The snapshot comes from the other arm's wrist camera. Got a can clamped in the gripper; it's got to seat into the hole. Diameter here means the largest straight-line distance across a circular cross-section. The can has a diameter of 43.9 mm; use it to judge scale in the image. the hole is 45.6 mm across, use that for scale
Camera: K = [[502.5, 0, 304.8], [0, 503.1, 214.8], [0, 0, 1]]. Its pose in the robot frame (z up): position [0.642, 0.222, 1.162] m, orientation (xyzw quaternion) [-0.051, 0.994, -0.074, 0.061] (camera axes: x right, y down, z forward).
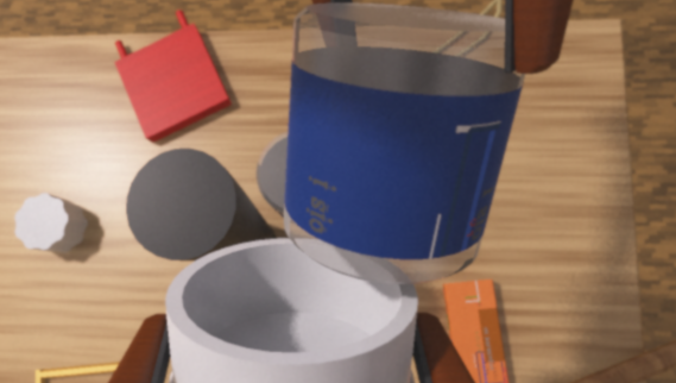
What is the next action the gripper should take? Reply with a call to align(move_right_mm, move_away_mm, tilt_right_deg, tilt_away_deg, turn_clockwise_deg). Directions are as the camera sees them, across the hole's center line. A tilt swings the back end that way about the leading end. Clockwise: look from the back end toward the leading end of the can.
align(-18.6, -13.6, -4, 7, 0)

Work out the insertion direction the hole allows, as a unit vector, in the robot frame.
[-0.03, 0.87, -0.49]

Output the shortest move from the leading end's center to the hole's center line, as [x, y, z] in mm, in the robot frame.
[17.4, 7.9, 12.8]

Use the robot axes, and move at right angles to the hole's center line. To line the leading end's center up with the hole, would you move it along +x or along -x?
+x

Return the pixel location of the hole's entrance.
(292, 287)

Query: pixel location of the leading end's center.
(378, 233)

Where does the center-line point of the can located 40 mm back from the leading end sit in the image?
(406, 52)

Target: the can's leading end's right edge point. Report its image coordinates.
(466, 241)

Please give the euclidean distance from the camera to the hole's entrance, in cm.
10.7 cm

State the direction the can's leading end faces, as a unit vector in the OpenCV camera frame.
[-0.06, 0.88, 0.46]

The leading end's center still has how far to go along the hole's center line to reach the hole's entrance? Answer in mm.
7.3 mm

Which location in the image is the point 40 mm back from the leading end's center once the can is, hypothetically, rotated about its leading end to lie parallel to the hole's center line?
(391, 49)

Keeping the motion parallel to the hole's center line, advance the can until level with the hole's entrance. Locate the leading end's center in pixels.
(377, 262)
